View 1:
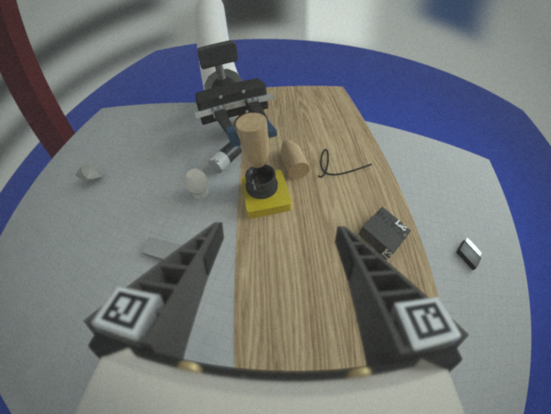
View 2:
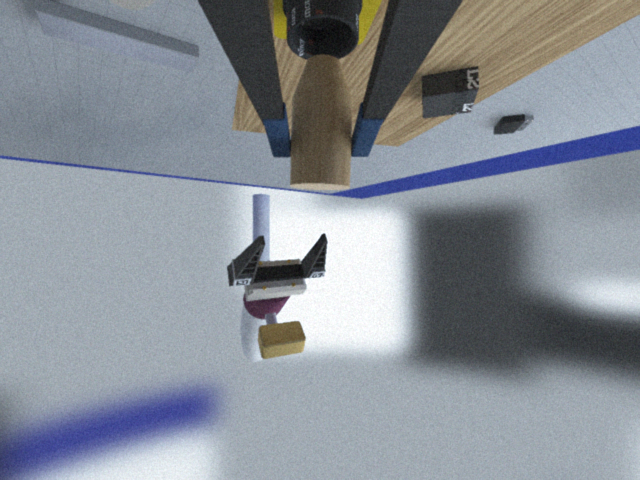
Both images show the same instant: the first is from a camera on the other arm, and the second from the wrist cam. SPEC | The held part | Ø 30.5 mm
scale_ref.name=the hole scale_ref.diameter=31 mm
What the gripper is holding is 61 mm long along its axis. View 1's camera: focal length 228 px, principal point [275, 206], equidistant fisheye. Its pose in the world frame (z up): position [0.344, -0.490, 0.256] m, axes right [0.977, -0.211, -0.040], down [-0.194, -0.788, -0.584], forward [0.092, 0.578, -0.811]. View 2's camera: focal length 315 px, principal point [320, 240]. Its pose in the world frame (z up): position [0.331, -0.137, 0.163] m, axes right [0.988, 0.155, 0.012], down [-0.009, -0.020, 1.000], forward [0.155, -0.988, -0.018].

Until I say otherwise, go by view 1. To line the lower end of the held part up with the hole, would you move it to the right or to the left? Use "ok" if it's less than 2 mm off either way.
ok

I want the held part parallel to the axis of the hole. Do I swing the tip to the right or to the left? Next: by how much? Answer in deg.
1.3 degrees left

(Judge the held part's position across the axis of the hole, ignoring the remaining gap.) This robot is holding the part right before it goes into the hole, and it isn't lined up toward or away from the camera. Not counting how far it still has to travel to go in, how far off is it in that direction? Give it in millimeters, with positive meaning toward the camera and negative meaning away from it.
-5.3 mm

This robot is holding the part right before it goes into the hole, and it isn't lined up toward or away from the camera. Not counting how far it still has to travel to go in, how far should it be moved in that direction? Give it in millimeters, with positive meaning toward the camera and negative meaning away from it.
+5.3 mm

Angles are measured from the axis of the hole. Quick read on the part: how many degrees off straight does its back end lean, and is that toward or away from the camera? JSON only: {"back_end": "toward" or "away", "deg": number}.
{"back_end": "toward", "deg": 5.0}
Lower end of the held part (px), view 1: [257, 162]
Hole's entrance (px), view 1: [260, 174]
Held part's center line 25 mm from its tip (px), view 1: [255, 147]
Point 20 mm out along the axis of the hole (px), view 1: [258, 162]
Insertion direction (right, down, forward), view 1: [0.04, 0.58, 0.81]
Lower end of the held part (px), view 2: [323, 63]
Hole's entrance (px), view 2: [322, 41]
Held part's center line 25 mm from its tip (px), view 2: [322, 114]
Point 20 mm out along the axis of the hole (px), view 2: [323, 79]
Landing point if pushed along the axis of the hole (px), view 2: [323, 34]
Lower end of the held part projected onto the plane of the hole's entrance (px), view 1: [258, 171]

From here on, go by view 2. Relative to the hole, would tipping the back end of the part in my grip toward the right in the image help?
Yes

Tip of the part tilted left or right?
Right

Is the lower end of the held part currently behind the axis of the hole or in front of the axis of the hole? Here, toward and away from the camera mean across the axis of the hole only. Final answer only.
In front
